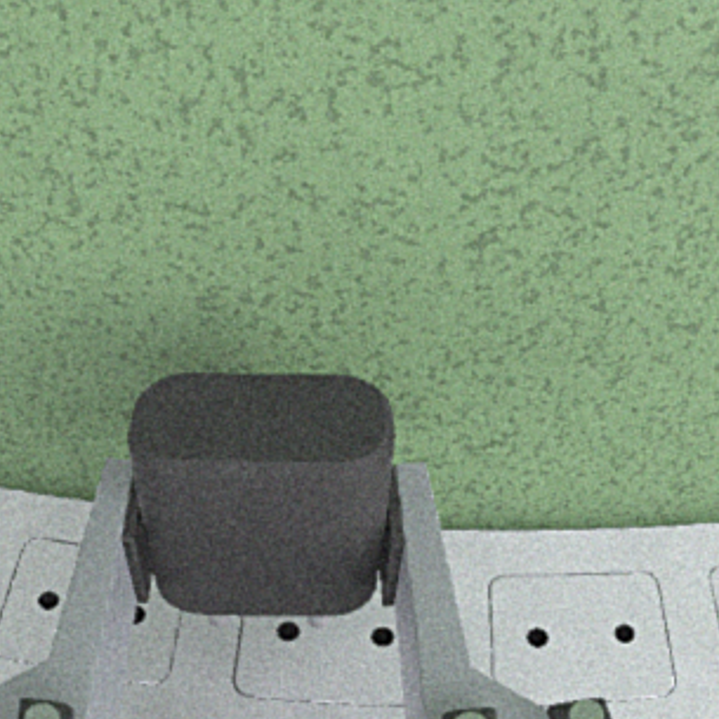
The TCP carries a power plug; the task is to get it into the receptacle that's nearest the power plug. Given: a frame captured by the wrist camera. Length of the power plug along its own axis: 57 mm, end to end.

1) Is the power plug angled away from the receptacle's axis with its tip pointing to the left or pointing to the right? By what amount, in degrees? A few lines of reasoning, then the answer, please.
Tip at [268, 621]
50 mm back along its center line: [262, 449]
If it were straight, that would be at [256, 477]
The difference has a component of 5.4 px to the right
At about 6.78 px/mm, that's 5.4 / 6.78 = 0.8 mm
Its tail end leans asin(0.8 / 50) = 1° that way, so its tip points to the left
Final answer: left, 1°
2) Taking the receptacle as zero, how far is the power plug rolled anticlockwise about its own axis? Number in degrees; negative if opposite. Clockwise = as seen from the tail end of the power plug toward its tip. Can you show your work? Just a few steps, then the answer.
Across its tip, its midline runs from [208, 619] to [329, 621]
Matched to the receptacle, that would run from [209, 615] to [329, 625]
So it's rolled about 5° anticlockwise
Final answer: +5
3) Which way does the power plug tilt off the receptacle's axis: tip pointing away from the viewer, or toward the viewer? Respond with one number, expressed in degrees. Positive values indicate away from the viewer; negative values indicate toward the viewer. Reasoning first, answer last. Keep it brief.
If it were straight, the power plug would be seen about 25° from end-on
It's seen about 31° from end-on
Its tail end leans 31 - 25 = 6° away from the viewer, so its tip points toward the viewer
Final answer: -6
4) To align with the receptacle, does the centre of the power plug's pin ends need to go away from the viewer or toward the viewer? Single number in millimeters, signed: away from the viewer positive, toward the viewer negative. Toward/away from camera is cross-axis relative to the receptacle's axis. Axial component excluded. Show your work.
Tip at [268, 621], receptacle at [335, 634]
Gap along the axis ≈ 9.4 mm
Pushed straight in, it lands at [270, 639]
Its miss has a component of 4.5 px toward the viewer
Scale that way ≈ 4.33 px/mm
Offset = 4.5 / 4.33 = 1.0 mm
Final answer: +1.0
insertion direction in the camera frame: [0.00, 0.83, 0.56]
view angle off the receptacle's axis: 24°
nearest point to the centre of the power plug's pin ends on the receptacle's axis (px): [336, 615]
